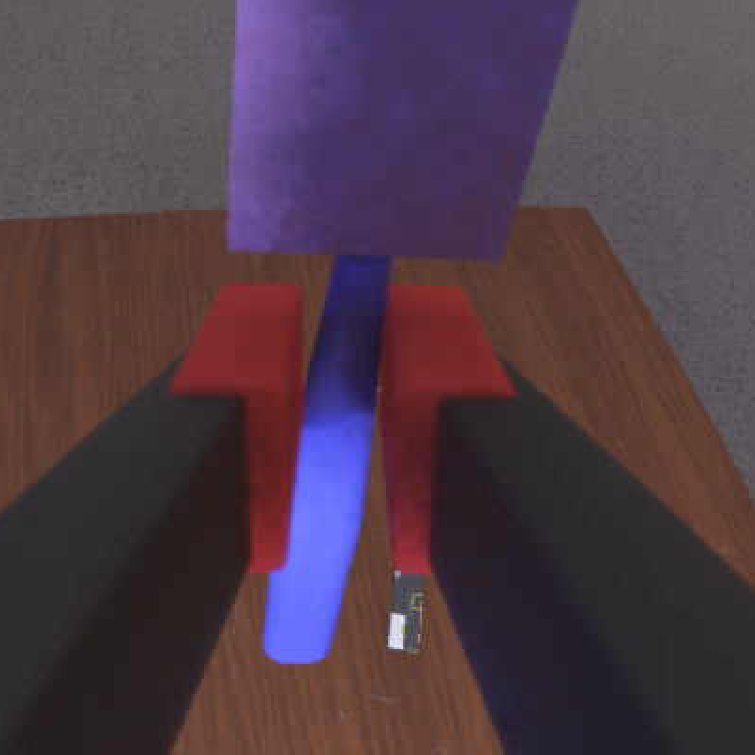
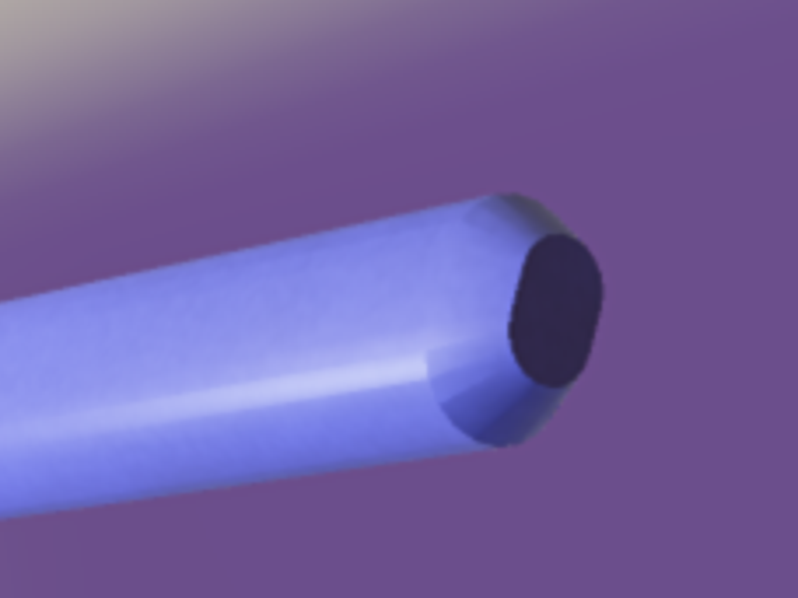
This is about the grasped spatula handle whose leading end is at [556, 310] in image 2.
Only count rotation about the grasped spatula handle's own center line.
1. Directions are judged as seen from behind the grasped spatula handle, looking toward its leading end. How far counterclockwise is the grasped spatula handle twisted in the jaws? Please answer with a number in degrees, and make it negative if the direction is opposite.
4
